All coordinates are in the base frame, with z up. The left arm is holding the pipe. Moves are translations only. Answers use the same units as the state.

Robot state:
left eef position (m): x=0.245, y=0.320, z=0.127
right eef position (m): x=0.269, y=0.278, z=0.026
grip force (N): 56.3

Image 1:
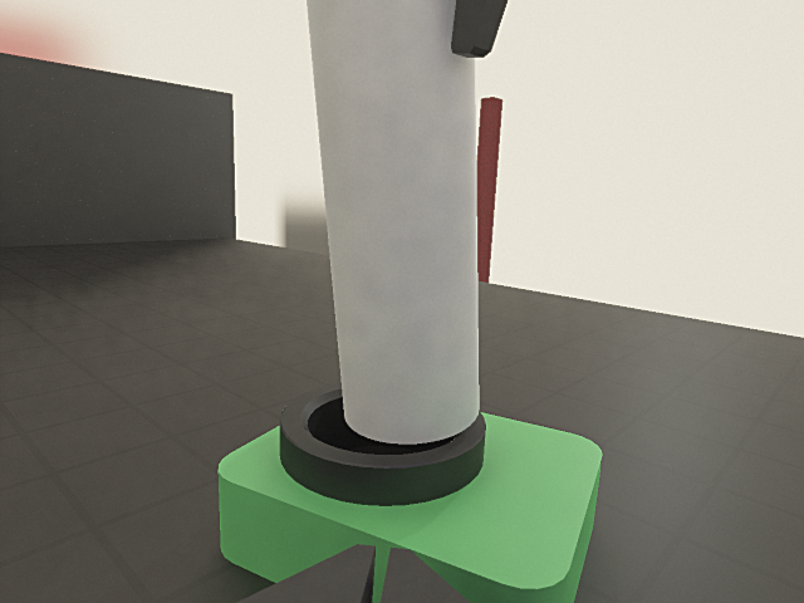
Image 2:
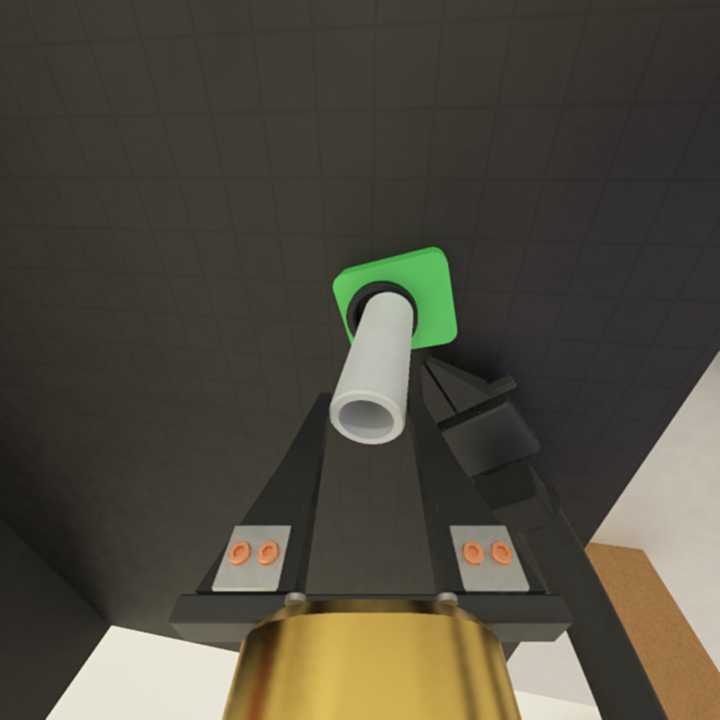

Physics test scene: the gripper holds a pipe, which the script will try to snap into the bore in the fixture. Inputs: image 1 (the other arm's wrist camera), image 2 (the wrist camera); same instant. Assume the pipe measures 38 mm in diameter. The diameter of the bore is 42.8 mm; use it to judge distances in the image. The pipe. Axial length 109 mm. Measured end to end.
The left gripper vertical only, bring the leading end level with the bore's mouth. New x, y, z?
x=0.245, y=0.320, z=0.125

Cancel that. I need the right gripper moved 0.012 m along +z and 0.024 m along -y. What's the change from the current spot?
x=0.000, y=-0.024, z=0.012
